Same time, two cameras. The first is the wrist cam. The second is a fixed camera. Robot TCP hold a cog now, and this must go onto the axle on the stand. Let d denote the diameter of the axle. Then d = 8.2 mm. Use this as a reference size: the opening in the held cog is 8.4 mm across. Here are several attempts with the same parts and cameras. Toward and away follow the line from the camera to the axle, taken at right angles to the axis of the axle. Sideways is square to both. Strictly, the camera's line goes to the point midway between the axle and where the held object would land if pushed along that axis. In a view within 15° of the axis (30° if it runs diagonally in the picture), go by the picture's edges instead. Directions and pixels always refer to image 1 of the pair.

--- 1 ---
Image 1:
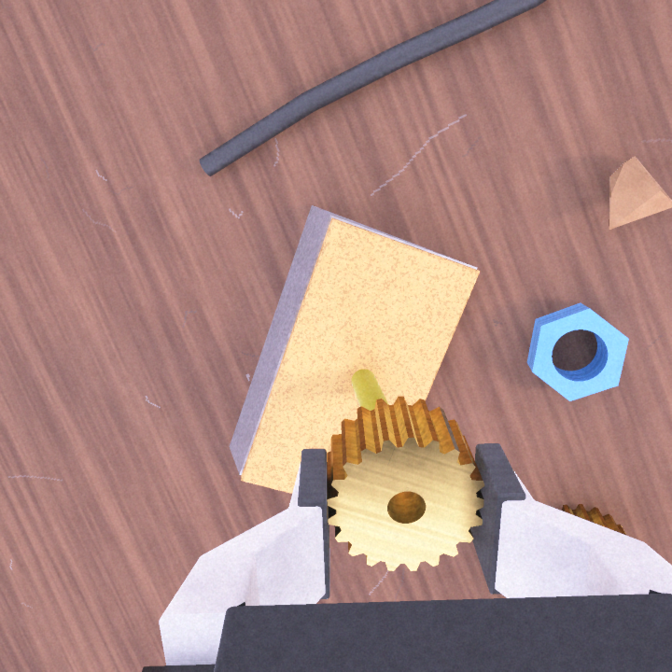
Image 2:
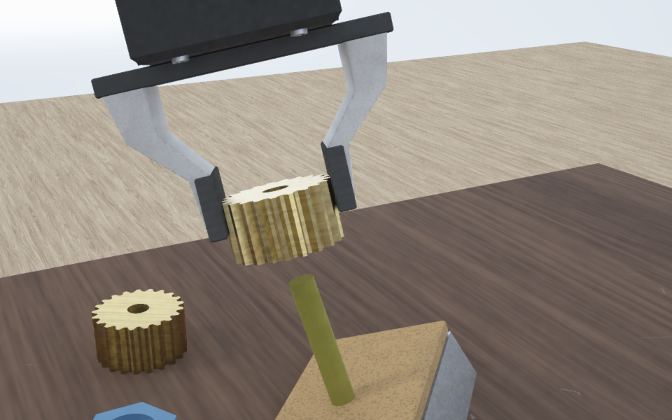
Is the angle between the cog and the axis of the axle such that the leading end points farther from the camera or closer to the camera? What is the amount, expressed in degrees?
closer, 2 degrees
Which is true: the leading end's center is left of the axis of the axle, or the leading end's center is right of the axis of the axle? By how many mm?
0.0 mm
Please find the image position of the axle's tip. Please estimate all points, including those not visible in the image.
(388, 439)
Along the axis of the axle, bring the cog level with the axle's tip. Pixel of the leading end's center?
(388, 439)

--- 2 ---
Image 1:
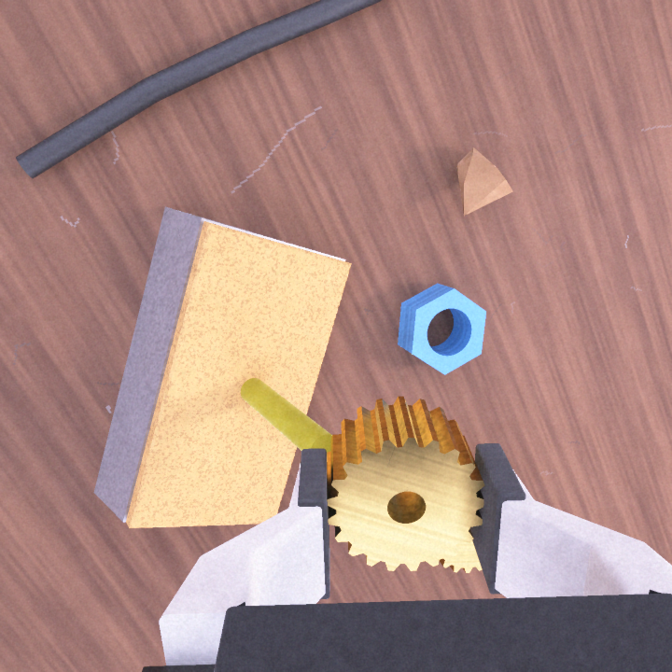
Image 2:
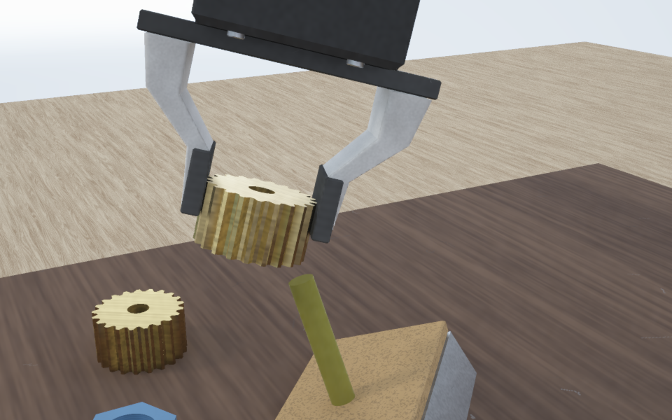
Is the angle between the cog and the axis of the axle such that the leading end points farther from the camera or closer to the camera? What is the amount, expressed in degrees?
farther, 22 degrees
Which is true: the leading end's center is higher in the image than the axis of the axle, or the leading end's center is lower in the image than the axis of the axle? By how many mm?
higher, 9.0 mm
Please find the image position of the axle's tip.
(324, 449)
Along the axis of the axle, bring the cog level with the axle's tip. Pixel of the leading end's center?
(362, 434)

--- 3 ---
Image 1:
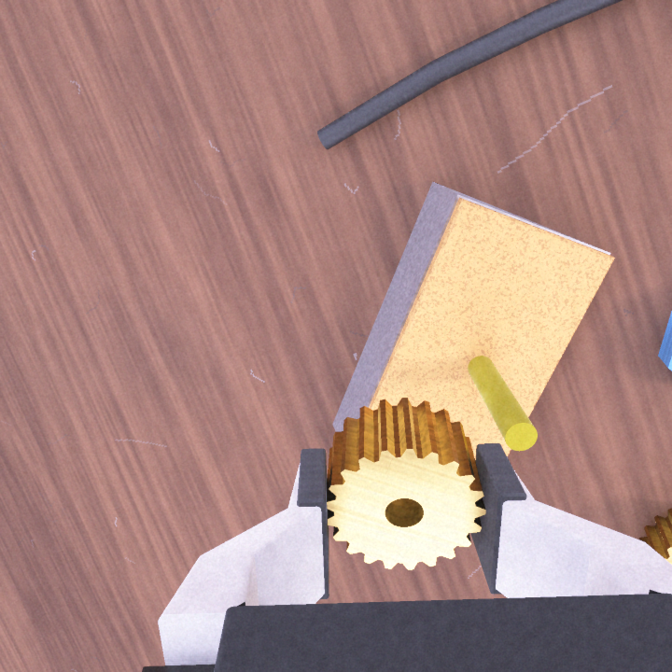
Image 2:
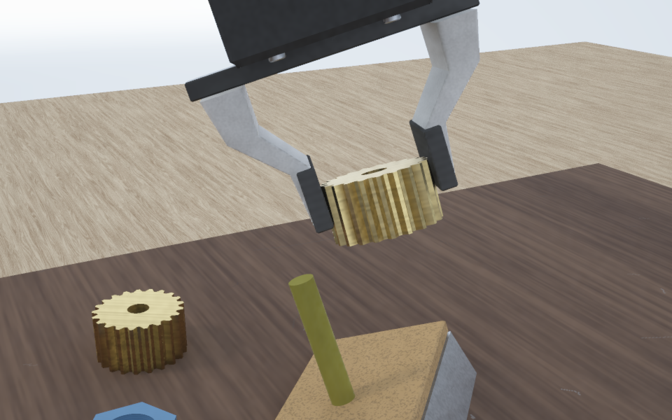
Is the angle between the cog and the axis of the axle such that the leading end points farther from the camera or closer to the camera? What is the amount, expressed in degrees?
closer, 5 degrees
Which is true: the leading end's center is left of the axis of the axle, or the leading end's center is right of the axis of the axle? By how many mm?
left, 29.6 mm
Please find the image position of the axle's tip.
(521, 437)
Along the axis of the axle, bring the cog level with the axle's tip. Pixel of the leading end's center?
(397, 444)

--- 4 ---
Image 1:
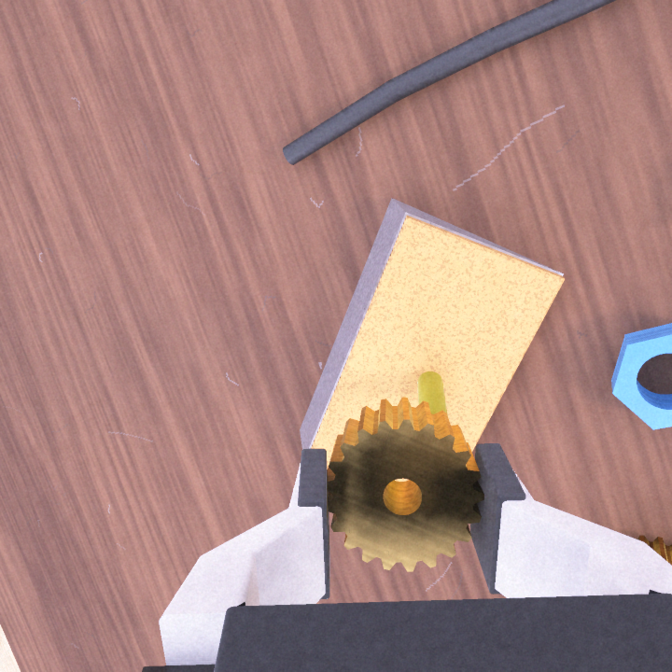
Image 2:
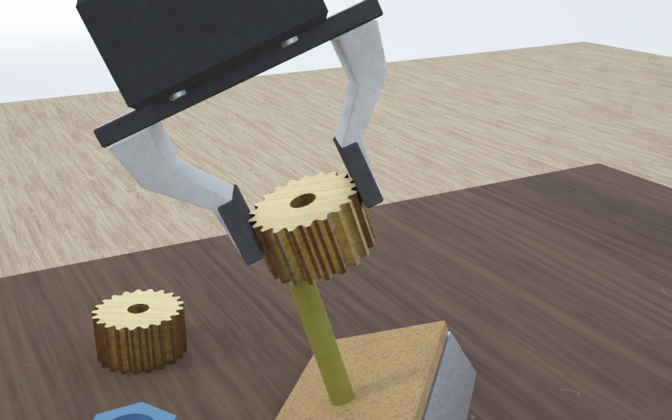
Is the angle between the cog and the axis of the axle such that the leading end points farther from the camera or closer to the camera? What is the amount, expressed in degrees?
farther, 12 degrees
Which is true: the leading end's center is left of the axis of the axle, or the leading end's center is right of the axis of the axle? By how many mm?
left, 9.1 mm
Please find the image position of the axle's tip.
(437, 454)
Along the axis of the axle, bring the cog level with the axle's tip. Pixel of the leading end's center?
(401, 451)
